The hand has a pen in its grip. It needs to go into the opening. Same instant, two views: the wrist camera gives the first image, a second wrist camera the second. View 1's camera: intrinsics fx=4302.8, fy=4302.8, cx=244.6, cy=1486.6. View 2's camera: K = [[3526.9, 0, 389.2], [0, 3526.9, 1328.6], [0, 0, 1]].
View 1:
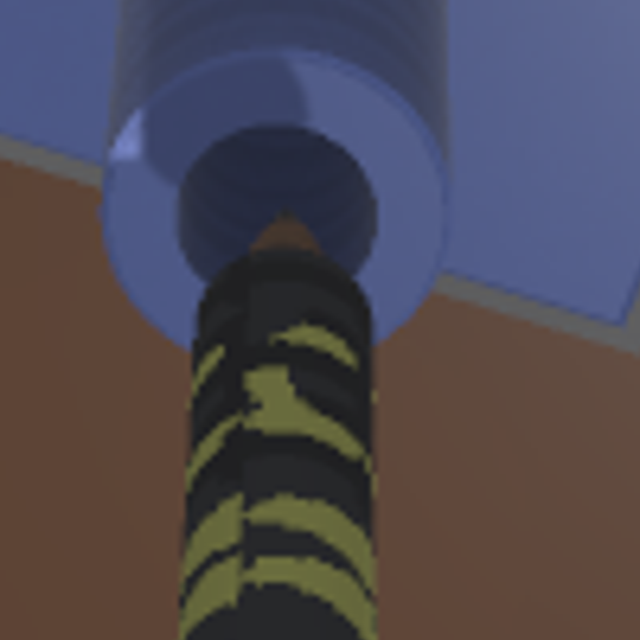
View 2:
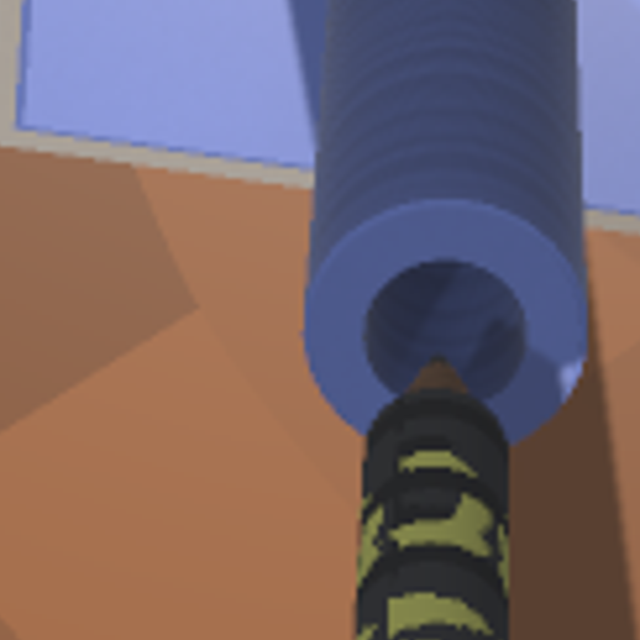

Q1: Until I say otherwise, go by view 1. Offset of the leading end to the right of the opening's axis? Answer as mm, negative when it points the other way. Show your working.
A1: Leading end at (286, 216), opening at (276, 219)
Gap along the axis ≈ 1.1 mm
Pushed straight in, it lands at (287, 204)
Its miss has a component of 10.4 px right
Scale that way ≈ 21.78 px/mm
Offset = 10.4 / 21.78 = 0.5 mm
Answer: 0.5
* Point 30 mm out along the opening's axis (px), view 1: (264, 573)
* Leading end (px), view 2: (438, 359)
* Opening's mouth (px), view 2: (445, 336)
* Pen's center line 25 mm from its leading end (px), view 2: (432, 602)
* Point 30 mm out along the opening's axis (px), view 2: (439, 630)
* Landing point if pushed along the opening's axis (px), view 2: (438, 349)
